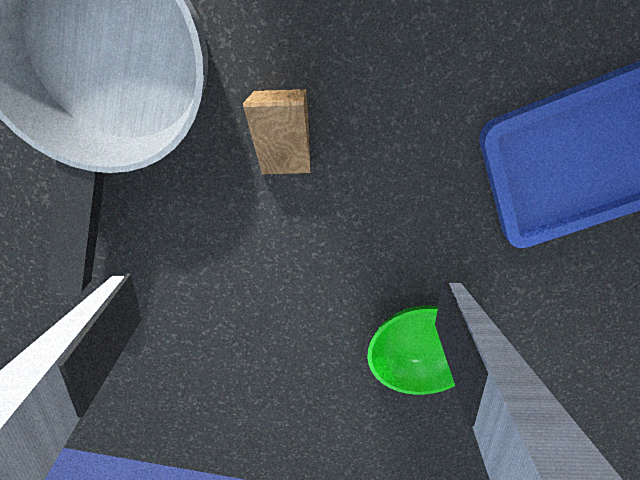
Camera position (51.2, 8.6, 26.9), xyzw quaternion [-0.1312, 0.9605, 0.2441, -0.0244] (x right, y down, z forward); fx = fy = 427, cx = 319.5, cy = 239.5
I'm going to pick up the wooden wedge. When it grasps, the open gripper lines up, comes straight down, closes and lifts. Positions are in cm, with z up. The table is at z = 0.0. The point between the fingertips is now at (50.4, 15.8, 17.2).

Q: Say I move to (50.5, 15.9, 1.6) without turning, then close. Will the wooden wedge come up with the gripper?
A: Yes

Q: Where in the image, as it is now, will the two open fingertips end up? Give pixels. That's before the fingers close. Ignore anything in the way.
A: (238, 144) and (377, 146)

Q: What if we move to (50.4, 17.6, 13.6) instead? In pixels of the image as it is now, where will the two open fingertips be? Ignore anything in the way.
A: (172, 277) and (397, 281)

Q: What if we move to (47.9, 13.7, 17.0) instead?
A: (240, 252) and (554, 258)

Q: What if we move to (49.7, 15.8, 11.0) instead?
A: (214, 210) and (419, 213)

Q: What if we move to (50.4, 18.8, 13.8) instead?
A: (166, 307) and (386, 311)

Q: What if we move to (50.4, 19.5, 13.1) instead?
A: (171, 308) and (378, 312)

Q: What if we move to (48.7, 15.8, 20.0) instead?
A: (165, 387) and (538, 395)

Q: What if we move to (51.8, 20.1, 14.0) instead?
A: (124, 328) and (341, 332)

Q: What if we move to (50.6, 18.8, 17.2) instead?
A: (125, 371) and (395, 376)
